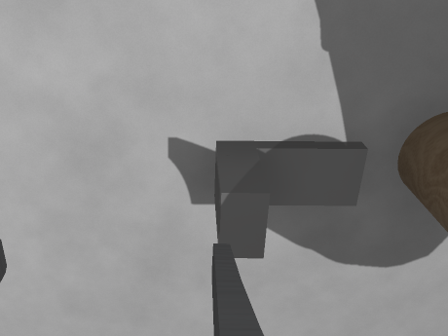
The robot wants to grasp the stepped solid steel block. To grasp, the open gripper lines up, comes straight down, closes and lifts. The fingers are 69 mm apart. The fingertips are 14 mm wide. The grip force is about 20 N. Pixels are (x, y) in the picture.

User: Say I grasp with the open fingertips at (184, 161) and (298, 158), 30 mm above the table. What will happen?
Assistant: It's held firmly, and lifts cleanly.
